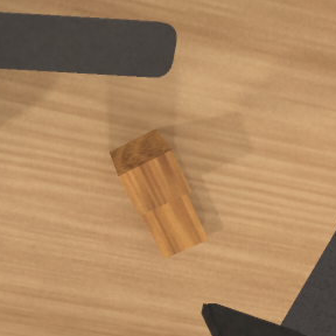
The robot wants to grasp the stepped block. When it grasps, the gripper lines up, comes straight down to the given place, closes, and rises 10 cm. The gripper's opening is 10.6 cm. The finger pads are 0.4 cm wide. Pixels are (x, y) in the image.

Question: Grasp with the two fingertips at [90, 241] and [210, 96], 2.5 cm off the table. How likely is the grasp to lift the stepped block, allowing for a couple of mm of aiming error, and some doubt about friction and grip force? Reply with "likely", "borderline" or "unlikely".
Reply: likely
